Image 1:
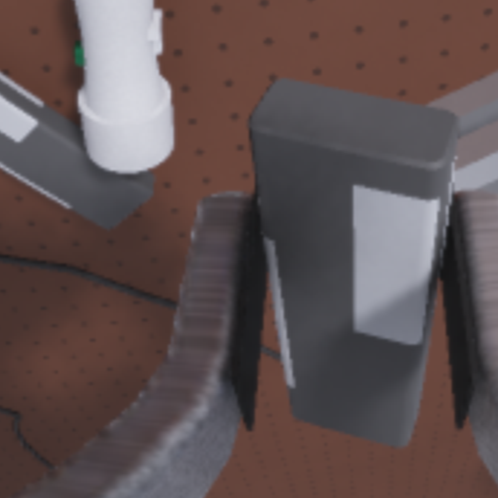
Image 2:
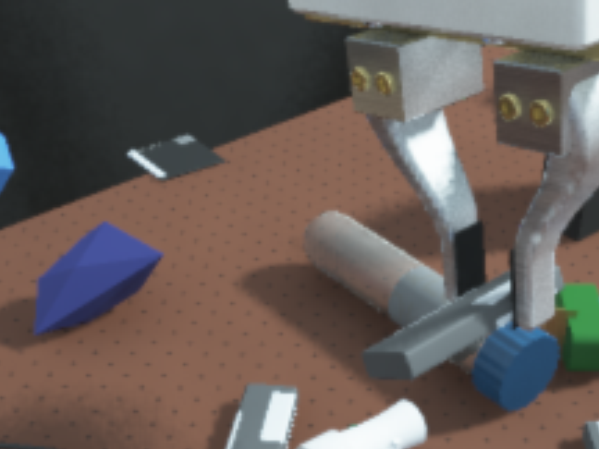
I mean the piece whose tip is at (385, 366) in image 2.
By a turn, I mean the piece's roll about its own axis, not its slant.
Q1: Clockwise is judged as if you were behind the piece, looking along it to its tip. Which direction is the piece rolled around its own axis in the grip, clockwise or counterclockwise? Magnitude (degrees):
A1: clockwise, 18.0 degrees
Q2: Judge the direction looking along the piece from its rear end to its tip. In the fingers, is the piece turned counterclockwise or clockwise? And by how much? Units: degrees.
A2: clockwise, 18.0 degrees
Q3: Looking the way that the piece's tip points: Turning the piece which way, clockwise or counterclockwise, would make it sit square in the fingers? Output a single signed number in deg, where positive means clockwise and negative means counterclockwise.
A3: -18.0
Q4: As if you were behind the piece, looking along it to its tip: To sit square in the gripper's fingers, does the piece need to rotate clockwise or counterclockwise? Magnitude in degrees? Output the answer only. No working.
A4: counterclockwise, 18.0 degrees
